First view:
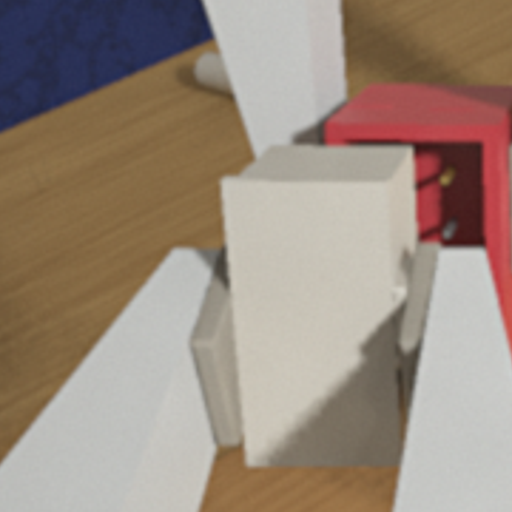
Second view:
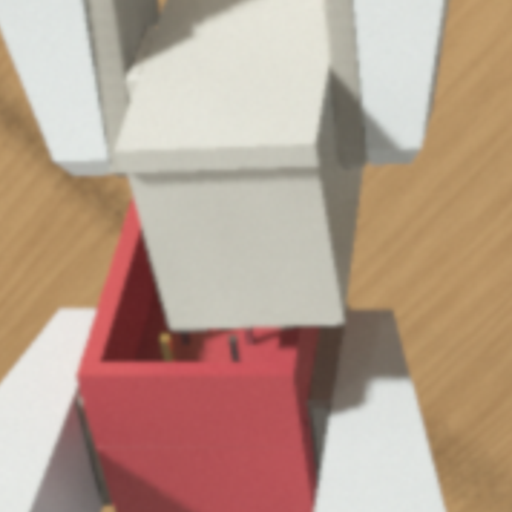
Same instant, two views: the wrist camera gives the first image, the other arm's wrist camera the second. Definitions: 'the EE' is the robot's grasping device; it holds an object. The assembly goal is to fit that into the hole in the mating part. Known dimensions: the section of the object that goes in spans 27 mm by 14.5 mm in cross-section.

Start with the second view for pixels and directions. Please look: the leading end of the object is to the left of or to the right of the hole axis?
Right
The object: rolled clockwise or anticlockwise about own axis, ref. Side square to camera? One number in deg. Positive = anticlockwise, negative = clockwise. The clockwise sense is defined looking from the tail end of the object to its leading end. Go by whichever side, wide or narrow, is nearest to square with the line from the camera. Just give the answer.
-13
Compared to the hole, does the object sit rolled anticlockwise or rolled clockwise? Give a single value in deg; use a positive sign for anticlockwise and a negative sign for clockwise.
0
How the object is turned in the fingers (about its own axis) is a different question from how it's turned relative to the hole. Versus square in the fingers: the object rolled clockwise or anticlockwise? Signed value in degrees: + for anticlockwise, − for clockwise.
0
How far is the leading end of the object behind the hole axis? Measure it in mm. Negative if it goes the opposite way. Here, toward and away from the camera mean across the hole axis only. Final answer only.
-2.0
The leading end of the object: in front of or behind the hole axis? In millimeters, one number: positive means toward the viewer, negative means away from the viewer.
+2.0
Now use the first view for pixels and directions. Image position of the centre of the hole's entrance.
[418, 264]
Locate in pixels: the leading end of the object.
[350, 270]
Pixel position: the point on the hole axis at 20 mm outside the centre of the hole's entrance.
[381, 325]
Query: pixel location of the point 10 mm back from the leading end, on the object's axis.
[332, 299]
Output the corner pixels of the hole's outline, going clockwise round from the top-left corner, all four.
[342, 139], [483, 141], [489, 382], [356, 379]
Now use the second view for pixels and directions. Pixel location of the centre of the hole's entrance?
[211, 260]
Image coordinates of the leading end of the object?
[276, 229]
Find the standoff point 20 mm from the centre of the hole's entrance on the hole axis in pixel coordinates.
[176, 71]
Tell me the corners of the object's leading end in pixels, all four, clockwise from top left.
[218, 145], [368, 140], [344, 326], [171, 332]
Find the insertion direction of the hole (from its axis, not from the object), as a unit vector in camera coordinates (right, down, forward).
[0.00, 0.72, 0.69]
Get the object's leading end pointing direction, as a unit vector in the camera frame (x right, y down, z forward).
[0.04, 0.72, 0.70]
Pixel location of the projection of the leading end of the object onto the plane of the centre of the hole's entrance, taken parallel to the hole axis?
[281, 263]
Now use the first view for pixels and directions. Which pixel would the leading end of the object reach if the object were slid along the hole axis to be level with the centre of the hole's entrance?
[358, 259]
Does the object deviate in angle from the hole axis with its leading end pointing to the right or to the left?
Left
